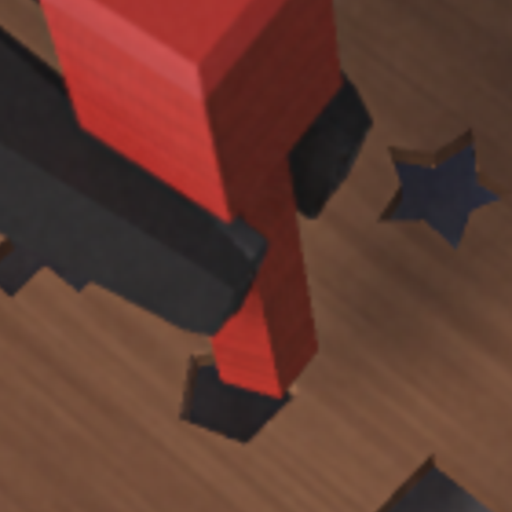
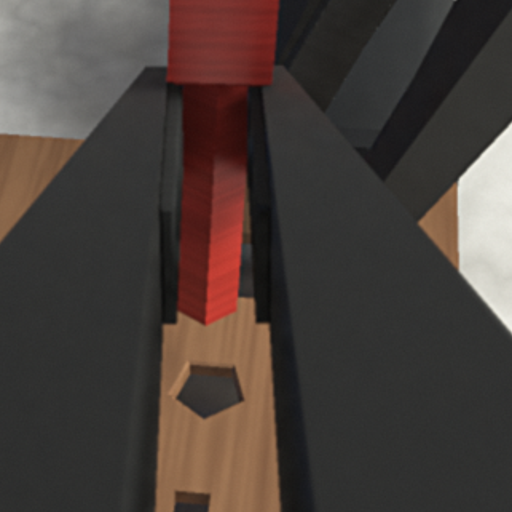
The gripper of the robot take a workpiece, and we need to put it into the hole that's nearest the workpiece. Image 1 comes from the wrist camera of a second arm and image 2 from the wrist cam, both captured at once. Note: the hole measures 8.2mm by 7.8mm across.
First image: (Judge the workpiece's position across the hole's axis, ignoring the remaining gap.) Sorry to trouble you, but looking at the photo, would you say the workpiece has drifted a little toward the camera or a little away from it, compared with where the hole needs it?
toward
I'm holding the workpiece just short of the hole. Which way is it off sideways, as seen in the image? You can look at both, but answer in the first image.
Right.
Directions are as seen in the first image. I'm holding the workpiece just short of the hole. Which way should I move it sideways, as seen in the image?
Left.
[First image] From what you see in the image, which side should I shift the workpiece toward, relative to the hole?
The left
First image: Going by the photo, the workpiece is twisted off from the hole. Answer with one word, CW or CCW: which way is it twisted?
CCW
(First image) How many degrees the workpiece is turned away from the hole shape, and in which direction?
7° counterclockwise
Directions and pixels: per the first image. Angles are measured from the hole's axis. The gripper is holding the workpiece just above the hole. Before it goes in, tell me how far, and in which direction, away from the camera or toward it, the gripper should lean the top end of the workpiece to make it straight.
5 degrees, away from the camera
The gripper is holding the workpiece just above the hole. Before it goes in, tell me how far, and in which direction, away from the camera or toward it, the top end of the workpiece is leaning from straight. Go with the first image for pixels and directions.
5 degrees, toward the camera
